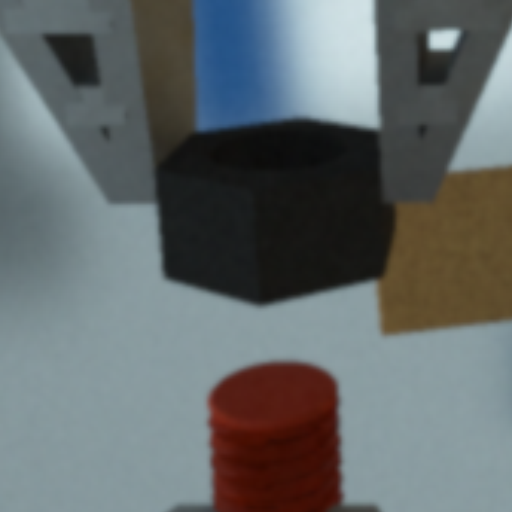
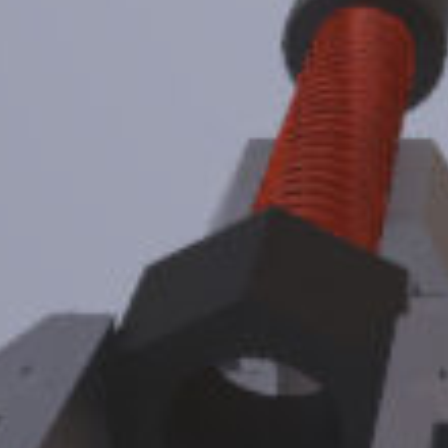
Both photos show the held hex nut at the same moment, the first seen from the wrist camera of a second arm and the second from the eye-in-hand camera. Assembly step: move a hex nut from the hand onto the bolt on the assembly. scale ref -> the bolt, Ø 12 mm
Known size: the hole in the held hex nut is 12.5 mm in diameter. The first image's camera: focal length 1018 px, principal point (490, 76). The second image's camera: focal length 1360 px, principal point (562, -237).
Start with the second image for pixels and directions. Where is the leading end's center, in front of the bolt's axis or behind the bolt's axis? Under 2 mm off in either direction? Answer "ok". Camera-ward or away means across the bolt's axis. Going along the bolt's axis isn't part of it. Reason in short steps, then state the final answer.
The second image: leading end at (281, 328), bolt at (300, 285)
The first image: leading end at (286, 255), bolt at (273, 389)
Let g be the gap along the axis, d the offset away from the second image's camera, and s the offset to the right in the second image
s ≈ -0.5 mm
In the second image it looks 3.2 mm out along the axis: 0.62 g + 0.79 d = 3.2
In the first image it looks 11.7 mm out along the axis: 0.89 g - 0.41 d - 0.22 s = 11.7
Solving: g = 10.9 mm, d = -4.5 mm
=> In front
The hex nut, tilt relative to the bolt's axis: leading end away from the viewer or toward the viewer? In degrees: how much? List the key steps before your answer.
If it were straight, the hex nut would be seen about 40° from end-on
It's seen about 41° from end-on
Its tail end leans 41 - 40 = 1° away from the viewer, so its leading end points toward the viewer
=> Toward, 1°
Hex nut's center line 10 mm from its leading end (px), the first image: (280, 151)
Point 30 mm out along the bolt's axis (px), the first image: (258, 60)
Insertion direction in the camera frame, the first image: [0.00, 0.98, 0.19]
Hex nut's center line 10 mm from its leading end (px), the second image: (252, 432)
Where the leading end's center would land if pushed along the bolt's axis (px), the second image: (306, 238)
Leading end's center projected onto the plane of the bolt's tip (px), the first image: (290, 365)
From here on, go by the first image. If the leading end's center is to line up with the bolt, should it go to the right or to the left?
Left
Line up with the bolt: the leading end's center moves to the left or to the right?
Left
